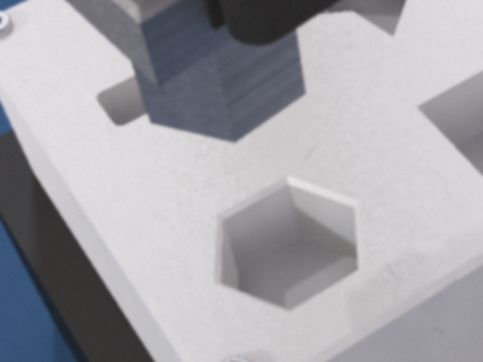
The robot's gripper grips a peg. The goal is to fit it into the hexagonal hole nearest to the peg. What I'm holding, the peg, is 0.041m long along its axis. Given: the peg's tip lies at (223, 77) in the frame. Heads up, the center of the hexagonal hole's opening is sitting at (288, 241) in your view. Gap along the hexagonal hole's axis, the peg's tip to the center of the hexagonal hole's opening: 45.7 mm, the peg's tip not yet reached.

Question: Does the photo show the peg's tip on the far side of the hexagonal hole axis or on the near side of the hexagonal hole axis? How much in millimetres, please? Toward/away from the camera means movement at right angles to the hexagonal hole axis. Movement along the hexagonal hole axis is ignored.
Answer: Near side, 1.5 mm
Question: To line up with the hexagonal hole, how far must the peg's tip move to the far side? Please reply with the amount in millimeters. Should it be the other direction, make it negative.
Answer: 1.5
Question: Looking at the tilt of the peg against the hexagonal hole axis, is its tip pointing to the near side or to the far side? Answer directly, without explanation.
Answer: Far side
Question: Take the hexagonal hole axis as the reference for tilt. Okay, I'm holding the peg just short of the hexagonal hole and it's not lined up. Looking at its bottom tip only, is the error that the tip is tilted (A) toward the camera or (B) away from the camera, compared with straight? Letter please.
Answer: B
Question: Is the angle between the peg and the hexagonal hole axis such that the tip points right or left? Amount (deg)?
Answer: Left, 1 degree
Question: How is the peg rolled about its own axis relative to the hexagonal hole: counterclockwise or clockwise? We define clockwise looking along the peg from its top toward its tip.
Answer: Counterclockwise
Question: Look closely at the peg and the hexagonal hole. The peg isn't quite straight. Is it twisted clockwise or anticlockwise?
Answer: anticlockwise
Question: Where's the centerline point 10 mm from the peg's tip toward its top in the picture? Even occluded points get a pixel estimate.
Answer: (213, 32)
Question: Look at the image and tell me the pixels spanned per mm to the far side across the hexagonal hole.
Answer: 4.5
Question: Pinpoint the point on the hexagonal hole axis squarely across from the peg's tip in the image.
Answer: (247, 65)
